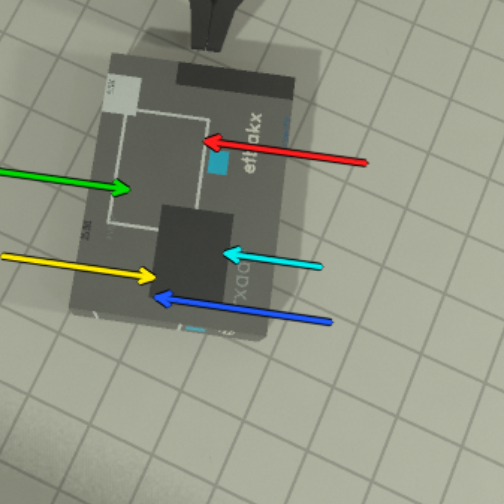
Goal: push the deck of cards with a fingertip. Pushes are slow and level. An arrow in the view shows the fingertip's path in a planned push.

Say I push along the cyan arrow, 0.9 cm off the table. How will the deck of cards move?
It slides, and turns clockwise by about 10° (seen from above).

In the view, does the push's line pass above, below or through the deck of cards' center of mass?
Below it

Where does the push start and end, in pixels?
From (320, 266) to (226, 253)
